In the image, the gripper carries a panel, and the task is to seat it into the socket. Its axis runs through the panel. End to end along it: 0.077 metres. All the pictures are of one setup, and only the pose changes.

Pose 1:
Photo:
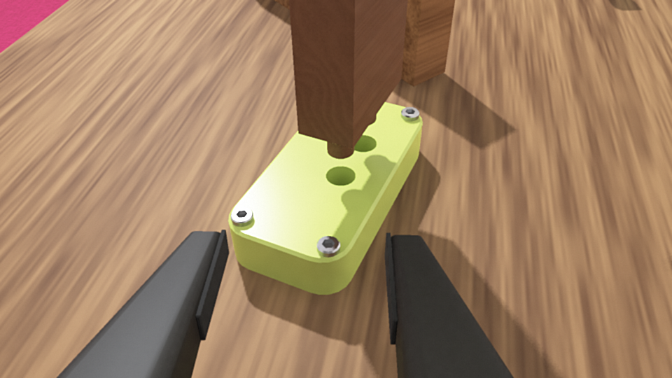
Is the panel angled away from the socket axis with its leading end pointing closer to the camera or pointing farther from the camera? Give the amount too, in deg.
0°

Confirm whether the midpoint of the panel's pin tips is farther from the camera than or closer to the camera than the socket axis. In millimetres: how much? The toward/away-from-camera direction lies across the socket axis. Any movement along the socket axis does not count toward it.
0.0 mm
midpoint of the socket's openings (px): (352, 159)
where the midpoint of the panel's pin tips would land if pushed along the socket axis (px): (352, 159)

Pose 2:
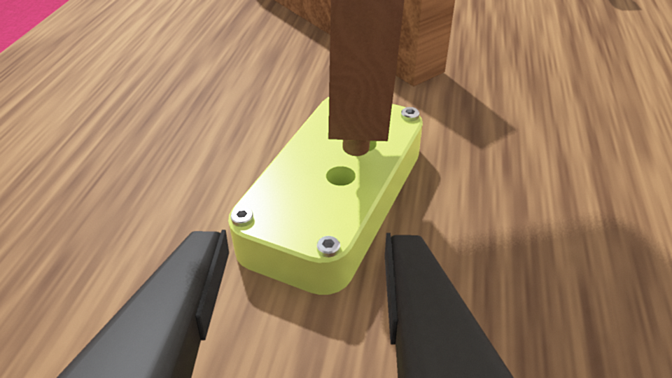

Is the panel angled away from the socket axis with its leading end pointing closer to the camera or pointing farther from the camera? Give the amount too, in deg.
0°

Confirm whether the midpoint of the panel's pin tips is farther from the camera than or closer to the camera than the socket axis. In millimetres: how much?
farther, 2.7 mm
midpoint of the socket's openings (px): (352, 159)
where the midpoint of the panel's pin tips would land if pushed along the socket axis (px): (355, 153)

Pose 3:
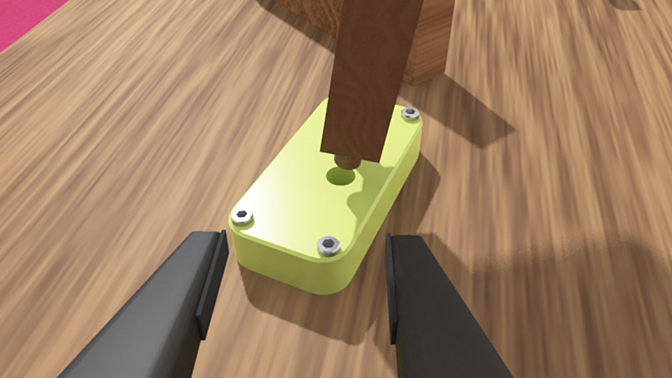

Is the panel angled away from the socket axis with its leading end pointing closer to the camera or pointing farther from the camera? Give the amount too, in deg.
farther, 4°

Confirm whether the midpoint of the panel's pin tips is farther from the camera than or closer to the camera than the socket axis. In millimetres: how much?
closer, 1.9 mm
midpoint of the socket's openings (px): (352, 159)
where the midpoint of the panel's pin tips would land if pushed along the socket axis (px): (349, 162)

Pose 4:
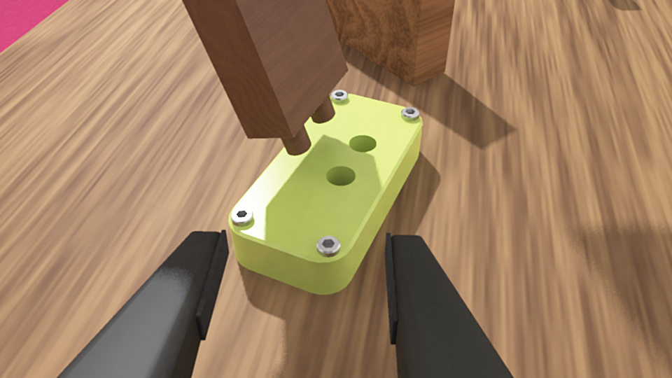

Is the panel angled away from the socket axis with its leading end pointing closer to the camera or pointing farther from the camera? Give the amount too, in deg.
closer, 8°

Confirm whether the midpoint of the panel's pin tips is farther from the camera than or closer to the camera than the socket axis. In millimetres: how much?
farther, 5.8 mm
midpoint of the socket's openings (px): (352, 159)
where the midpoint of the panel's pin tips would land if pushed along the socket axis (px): (313, 148)

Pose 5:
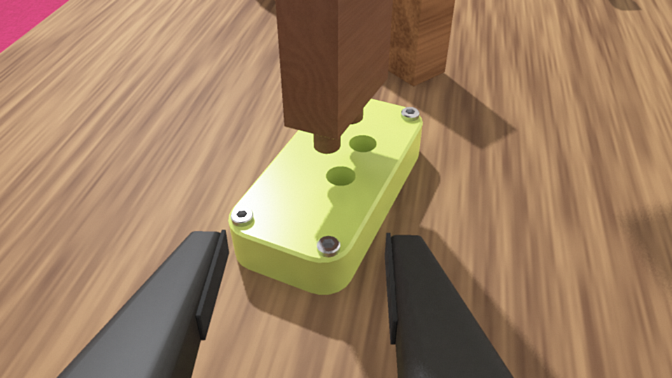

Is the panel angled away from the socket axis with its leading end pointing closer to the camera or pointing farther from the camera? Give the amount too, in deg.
closer, 3°

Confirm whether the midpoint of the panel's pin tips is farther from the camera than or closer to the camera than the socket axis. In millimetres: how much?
farther, 1.9 mm
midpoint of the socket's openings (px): (352, 159)
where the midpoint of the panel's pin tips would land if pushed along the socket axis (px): (339, 155)

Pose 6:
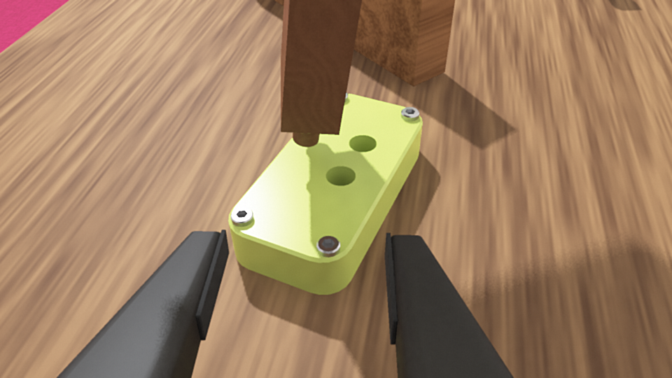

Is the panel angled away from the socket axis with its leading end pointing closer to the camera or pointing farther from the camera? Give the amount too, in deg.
farther, 3°

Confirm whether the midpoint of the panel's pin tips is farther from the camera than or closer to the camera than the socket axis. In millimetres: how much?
farther, 7.3 mm
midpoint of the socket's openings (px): (352, 159)
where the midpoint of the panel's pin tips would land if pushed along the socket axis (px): (306, 146)
